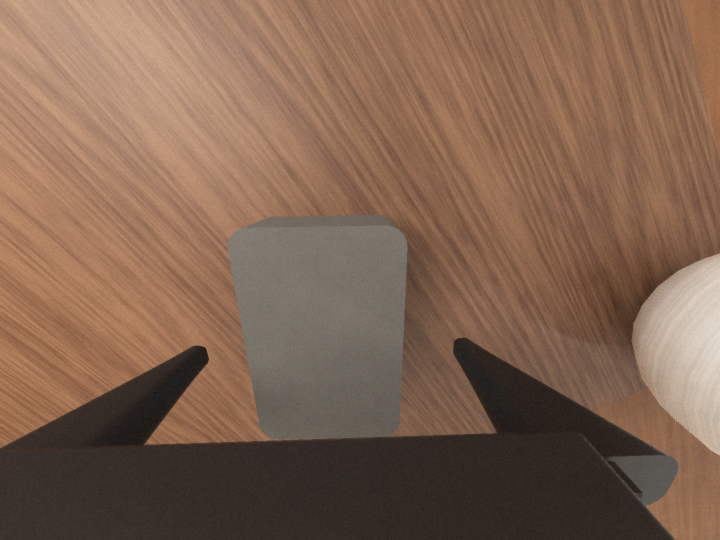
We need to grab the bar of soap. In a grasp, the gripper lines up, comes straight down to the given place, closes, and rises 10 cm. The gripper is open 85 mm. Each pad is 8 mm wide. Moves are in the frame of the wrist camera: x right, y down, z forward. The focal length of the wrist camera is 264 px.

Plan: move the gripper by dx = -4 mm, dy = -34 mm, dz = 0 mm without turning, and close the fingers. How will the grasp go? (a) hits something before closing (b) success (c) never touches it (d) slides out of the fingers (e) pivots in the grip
b
